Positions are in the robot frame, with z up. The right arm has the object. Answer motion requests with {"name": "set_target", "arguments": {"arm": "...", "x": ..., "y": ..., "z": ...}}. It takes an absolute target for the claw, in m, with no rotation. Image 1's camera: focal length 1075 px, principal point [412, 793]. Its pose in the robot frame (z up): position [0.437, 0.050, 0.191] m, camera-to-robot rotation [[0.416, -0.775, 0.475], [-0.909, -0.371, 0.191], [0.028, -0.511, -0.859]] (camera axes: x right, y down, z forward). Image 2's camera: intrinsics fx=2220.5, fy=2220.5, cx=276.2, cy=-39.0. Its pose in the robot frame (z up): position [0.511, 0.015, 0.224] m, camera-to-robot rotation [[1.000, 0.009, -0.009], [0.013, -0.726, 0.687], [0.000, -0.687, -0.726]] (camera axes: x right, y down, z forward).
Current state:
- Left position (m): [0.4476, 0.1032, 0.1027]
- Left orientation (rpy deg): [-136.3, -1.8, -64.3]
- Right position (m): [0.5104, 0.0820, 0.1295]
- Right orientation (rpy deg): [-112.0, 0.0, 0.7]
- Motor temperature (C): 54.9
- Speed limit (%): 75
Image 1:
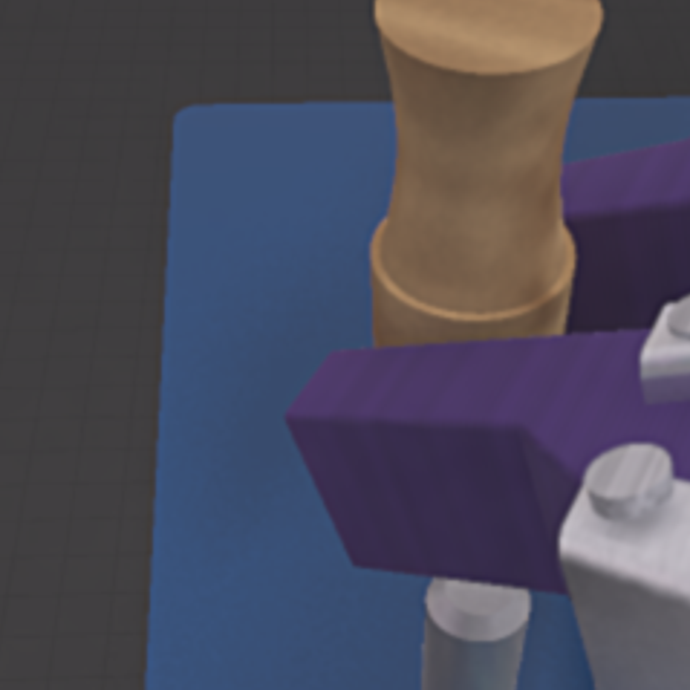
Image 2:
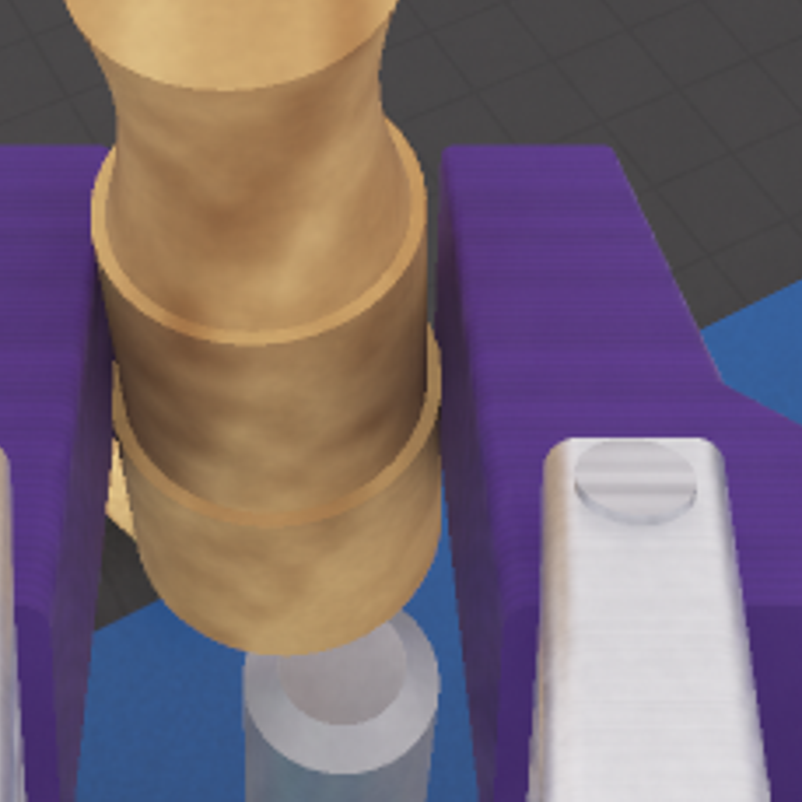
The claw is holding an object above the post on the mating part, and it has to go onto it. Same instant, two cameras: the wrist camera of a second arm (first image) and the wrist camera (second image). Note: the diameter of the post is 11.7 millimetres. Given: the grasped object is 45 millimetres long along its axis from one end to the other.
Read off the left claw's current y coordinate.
0.1032 m
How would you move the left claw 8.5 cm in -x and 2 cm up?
{"name": "set_target", "arguments": {"arm": "left", "x": 0.3626, "y": 0.1032, "z": 0.1227}}
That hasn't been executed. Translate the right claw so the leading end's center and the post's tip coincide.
{"name": "set_target", "arguments": {"arm": "right", "x": 0.5136, "y": 0.0797, "z": 0.1164}}
